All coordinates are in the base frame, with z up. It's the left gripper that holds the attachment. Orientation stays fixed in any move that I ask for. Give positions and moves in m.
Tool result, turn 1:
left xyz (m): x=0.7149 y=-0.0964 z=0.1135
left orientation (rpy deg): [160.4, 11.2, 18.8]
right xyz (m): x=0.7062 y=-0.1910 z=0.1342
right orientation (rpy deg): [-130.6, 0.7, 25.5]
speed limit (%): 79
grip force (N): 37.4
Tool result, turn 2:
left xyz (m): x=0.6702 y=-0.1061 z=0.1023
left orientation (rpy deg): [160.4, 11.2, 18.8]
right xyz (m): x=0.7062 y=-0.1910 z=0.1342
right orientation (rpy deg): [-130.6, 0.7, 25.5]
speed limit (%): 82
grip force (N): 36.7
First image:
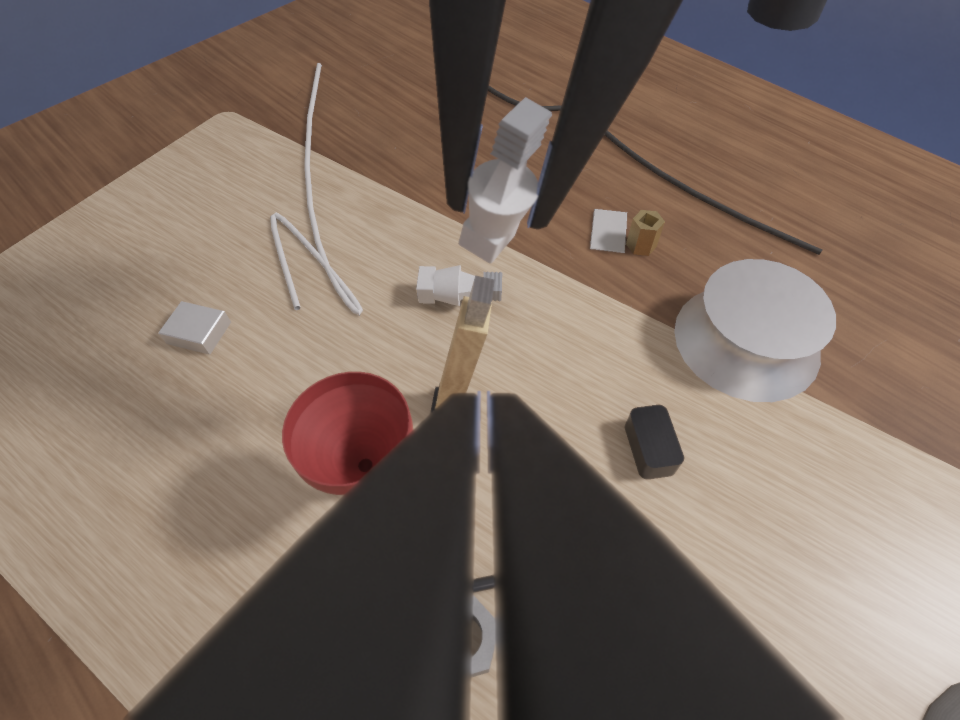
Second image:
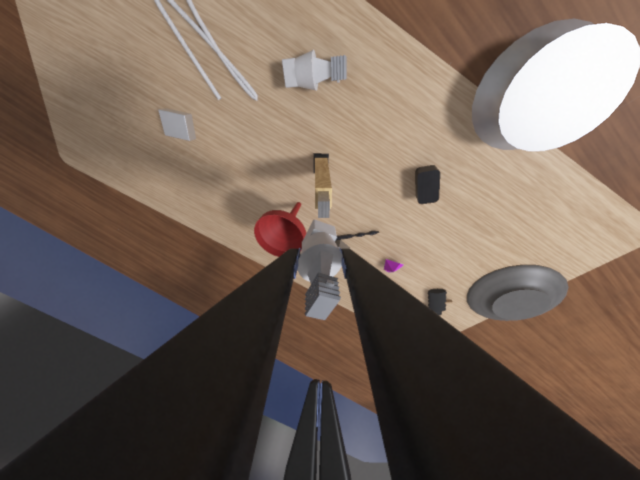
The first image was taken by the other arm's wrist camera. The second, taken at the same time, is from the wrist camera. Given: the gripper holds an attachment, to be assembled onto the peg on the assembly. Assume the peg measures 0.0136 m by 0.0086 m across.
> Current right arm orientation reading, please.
[-130.6, 0.7, 25.5]
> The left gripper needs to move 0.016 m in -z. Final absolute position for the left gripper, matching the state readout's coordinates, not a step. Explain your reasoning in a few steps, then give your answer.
Now at x=0.6702 y=-0.1061 z=0.1023
Move by x=0.0000 y=0.0000 z=-0.0160
x: 0.6702 + 0.0000 = 0.6702
y: -0.1061 + 0.0000 = -0.1061
z: 0.1023 - 0.0160 = 0.0863
Final answer: x=0.6702 y=-0.1061 z=0.0863
